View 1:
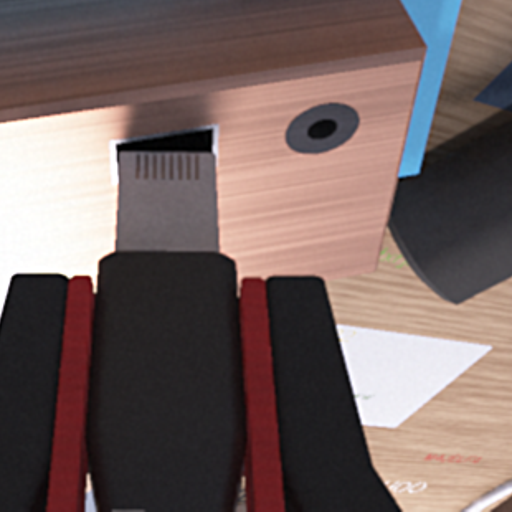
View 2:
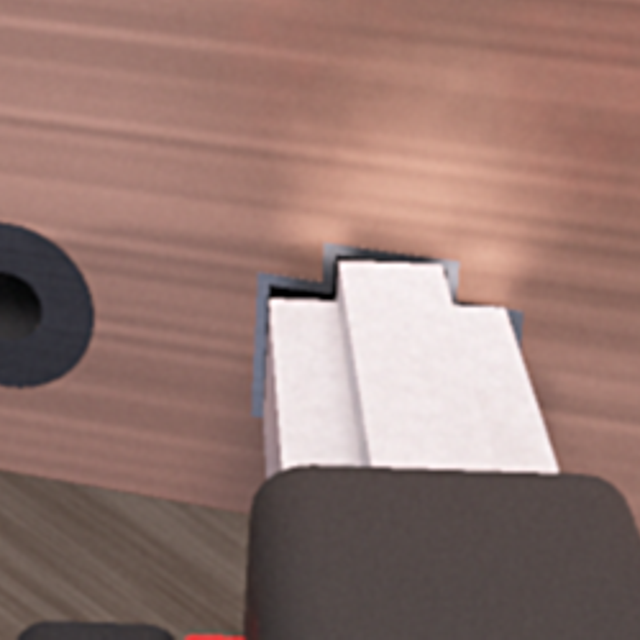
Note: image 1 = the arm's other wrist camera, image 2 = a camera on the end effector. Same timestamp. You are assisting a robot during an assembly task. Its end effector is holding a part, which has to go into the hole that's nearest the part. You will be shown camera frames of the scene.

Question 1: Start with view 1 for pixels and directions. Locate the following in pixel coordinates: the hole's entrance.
(164, 154)
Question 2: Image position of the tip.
(167, 168)
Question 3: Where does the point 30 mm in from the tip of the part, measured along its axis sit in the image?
(166, 433)
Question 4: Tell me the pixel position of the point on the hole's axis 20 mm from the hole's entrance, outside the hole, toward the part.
(200, 309)
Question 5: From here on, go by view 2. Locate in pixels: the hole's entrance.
(383, 364)
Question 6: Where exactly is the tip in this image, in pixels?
(382, 360)
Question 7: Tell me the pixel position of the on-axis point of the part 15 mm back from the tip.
(429, 613)
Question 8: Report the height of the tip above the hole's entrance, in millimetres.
1.2 mm
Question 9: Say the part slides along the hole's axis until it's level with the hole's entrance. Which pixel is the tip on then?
(384, 344)
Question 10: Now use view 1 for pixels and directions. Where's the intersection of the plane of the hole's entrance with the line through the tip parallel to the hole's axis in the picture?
(165, 159)
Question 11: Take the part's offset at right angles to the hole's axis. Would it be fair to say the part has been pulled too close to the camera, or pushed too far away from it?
pushed
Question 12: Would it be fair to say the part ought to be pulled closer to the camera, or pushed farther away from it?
pulled
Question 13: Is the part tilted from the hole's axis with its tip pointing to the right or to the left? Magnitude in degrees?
right, 11.1°
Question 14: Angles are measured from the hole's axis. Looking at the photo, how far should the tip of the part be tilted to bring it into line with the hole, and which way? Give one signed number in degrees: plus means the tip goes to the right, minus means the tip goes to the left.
-11.1°
